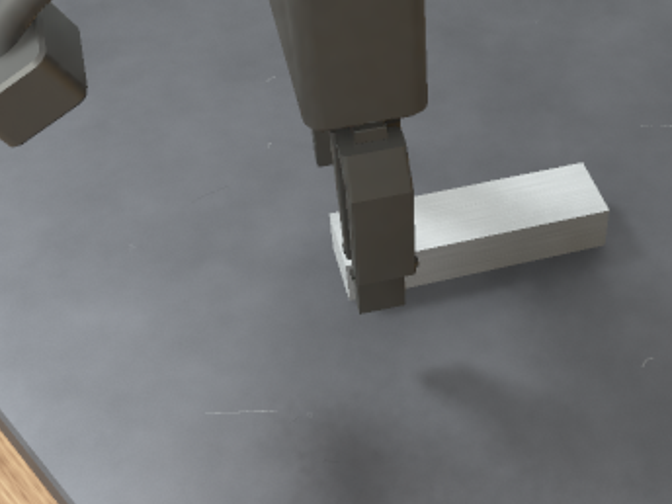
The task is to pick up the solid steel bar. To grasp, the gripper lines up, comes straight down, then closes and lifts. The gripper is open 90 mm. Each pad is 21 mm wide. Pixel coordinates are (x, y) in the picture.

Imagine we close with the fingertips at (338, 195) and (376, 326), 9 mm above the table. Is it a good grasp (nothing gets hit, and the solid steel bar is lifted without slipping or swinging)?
No.
